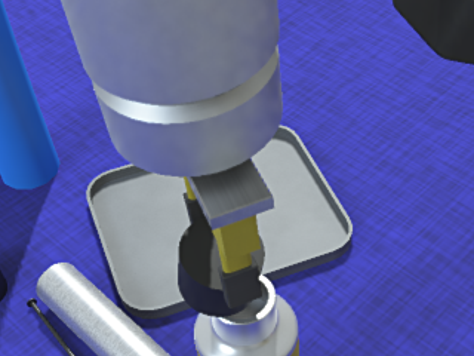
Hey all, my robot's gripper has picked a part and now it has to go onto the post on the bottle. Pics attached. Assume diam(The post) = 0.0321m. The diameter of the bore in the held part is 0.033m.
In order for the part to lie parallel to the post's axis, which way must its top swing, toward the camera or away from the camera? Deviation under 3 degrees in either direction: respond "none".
away
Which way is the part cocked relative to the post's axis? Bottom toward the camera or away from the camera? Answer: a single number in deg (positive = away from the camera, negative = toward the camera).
11
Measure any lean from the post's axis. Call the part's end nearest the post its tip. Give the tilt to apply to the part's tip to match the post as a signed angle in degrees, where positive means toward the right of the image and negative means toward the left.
+8°
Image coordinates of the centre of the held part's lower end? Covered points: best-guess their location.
[218, 281]
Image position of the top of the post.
[241, 296]
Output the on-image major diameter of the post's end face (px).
65
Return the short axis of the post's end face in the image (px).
52
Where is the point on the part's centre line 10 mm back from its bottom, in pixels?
[219, 270]
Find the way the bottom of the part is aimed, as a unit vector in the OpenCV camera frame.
[-0.13, 0.41, 0.90]
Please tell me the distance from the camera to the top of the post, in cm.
33.9 cm
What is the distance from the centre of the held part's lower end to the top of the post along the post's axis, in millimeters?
13
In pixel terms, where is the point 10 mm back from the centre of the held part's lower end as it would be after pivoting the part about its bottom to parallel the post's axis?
[215, 267]
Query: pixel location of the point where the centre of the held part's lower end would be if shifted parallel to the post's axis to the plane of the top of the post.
[220, 298]
